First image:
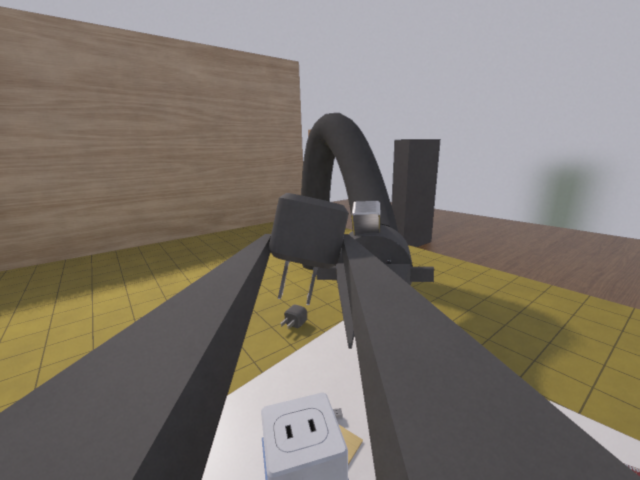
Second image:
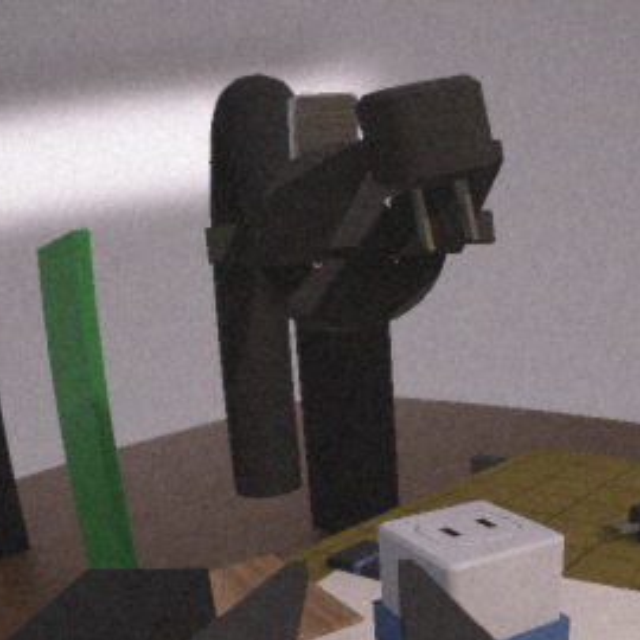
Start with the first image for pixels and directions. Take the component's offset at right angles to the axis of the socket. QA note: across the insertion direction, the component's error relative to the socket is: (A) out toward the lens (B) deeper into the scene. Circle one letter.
A
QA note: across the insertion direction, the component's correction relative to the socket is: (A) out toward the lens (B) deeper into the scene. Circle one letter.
B
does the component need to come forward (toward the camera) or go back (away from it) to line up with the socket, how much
back, 5 mm
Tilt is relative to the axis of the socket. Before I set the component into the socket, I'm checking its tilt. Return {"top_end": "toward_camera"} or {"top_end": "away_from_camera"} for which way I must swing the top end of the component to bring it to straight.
{"top_end": "toward_camera"}
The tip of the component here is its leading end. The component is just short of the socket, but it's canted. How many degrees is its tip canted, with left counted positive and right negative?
+15°
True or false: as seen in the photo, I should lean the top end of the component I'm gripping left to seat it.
True
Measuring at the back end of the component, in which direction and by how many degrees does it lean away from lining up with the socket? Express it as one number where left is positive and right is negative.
-15°
